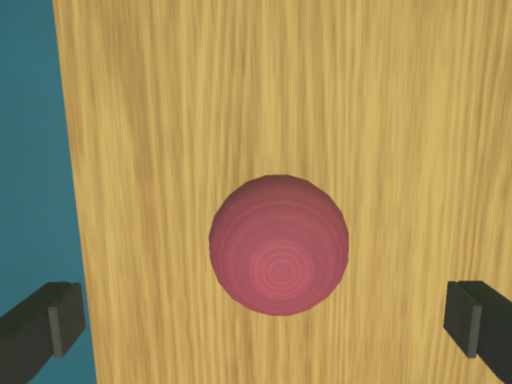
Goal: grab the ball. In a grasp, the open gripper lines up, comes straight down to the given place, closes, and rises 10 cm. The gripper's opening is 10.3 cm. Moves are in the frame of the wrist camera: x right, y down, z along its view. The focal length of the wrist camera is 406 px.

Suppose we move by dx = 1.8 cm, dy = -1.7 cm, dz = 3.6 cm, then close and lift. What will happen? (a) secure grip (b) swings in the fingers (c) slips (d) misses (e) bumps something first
a

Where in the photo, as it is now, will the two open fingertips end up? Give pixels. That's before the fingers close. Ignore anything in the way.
(172, 232) and (446, 230)

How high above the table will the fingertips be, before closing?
2.6 cm

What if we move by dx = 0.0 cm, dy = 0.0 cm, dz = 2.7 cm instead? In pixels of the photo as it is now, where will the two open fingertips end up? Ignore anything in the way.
(116, 283) and (408, 282)
